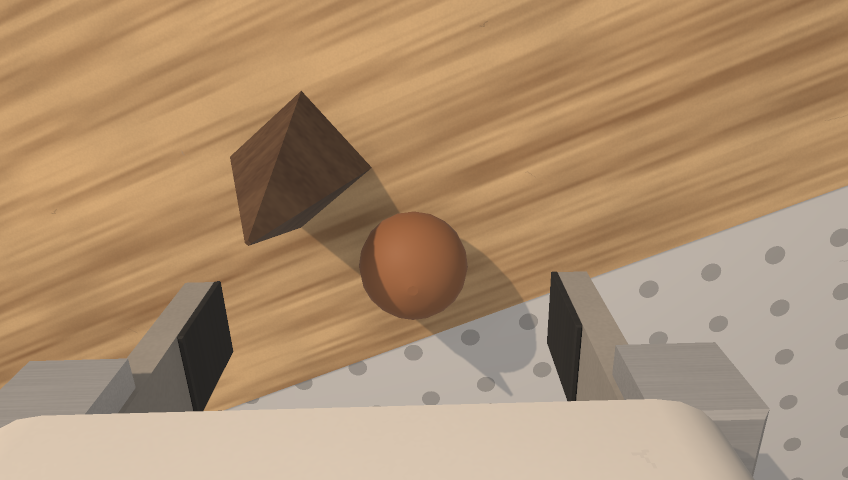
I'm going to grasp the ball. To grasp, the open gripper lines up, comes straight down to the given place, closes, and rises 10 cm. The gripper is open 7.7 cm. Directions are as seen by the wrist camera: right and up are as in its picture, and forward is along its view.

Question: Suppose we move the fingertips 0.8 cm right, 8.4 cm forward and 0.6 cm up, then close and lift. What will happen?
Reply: It's held firmly, and lifts cleanly.

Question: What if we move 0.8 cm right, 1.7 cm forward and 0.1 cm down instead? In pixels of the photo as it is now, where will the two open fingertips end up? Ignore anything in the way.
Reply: [277, 311] and [565, 303]

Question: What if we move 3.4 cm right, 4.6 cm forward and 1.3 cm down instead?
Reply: [383, 338] and [626, 331]
